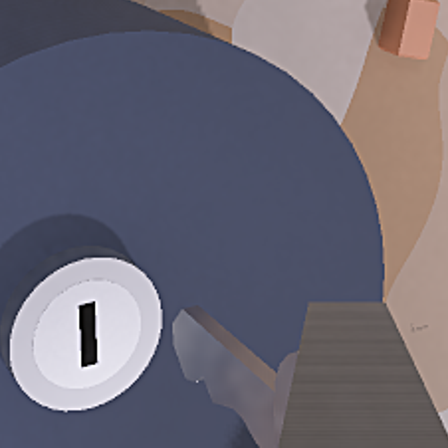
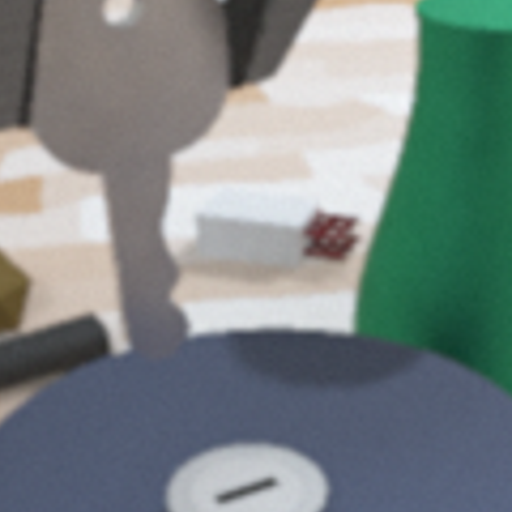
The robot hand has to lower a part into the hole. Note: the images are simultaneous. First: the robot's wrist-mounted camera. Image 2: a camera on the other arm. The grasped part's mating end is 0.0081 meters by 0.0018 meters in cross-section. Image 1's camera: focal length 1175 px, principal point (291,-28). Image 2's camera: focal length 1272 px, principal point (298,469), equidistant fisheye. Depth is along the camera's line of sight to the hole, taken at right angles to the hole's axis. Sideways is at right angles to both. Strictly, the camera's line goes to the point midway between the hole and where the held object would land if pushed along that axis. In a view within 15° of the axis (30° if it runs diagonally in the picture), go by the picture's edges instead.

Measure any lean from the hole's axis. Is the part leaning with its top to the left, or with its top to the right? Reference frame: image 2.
Top to the left
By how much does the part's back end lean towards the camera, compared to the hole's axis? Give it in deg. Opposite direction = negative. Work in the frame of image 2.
1
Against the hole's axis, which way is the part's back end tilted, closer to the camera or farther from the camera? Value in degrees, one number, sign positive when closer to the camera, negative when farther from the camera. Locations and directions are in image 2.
1
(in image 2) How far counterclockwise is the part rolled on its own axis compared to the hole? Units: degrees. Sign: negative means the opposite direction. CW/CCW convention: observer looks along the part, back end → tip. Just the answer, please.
0
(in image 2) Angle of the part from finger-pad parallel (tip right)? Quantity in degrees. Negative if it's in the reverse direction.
3
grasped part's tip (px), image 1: (180,332)
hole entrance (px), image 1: (88,334)
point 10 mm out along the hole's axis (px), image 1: (117,369)
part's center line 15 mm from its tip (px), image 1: (241,389)
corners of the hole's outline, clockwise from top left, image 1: (78,304), (94,300), (97,363), (81,367)
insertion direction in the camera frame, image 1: [-0.49, -0.14, 0.86]
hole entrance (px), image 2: (246,490)
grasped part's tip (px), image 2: (160,354)
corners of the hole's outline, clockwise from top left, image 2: (212,496), (272,476), (280,485), (220,505)
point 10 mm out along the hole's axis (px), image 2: (242,424)
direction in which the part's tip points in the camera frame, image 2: [0.05, 0.79, 0.61]
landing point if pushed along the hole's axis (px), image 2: (174,495)
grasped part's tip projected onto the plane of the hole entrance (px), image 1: (113,265)
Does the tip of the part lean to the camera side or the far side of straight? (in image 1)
It leans to the far side, by 2°.
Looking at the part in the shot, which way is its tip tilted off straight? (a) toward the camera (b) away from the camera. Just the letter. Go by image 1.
b
